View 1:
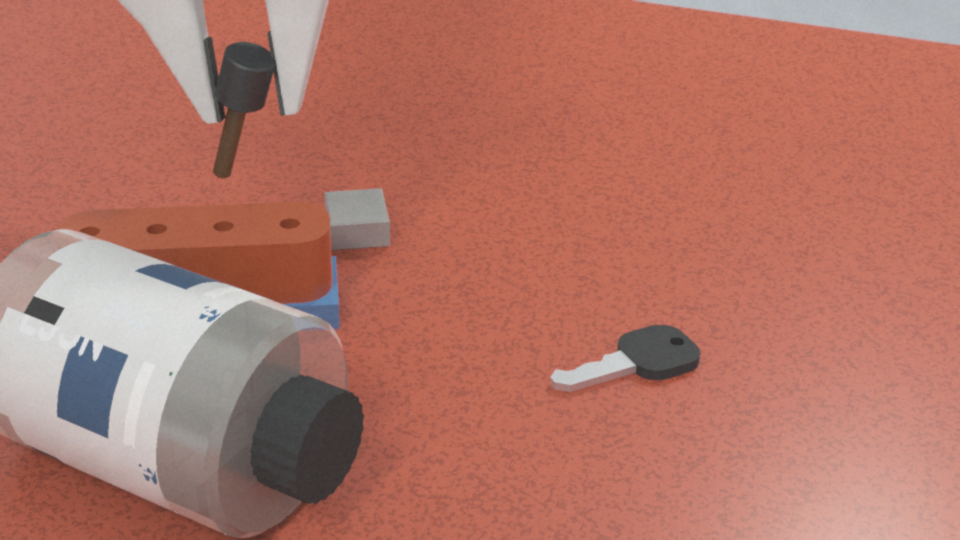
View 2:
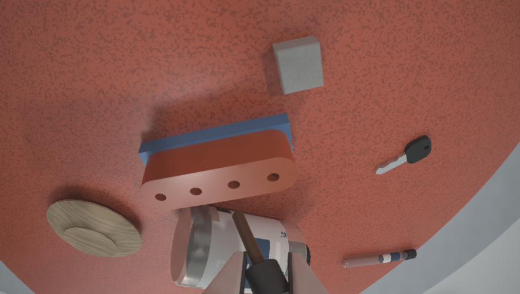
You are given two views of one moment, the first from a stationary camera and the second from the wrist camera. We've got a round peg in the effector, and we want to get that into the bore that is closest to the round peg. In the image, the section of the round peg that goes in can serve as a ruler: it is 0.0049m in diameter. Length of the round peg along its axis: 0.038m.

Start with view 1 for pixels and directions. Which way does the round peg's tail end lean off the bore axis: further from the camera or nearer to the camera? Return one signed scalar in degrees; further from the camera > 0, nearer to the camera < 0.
-9
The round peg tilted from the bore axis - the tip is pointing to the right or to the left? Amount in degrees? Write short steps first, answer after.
Tip at [221, 175]
30 mm back along its center line: [244, 81]
If it were straight, that would be at [212, 70]
The difference has a component of 30.5 px to the right
At about 4.01 px/mm, that's 30.5 / 4.01 = 7.6 mm
Its tail end leans asin(7.6 / 30) = 15° that way, so its tip points to the left
Answer: 15° left
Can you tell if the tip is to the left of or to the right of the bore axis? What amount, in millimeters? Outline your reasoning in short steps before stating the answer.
Tip at [221, 175], bore at [223, 226]
Gap along the axis ≈ 15.5 mm
Pushed straight in, it lands at [225, 225]
Its miss has a component of 1.8 px to the right
Scale that way ≈ 3.77 px/mm
Offset = 1.8 / 3.77 = 0.5 mm
Answer: 0.5 mm right
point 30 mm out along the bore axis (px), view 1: [215, 125]
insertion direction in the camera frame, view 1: [-0.02, 0.85, 0.53]
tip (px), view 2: [236, 213]
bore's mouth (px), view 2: [233, 184]
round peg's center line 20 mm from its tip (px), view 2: [255, 256]
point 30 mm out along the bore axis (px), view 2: [238, 244]
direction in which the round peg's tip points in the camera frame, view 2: [-0.38, -0.68, 0.62]
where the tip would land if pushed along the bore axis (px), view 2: [234, 184]
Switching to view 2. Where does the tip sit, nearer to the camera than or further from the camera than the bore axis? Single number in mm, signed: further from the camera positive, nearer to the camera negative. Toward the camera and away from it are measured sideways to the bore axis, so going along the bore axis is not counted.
-0.3
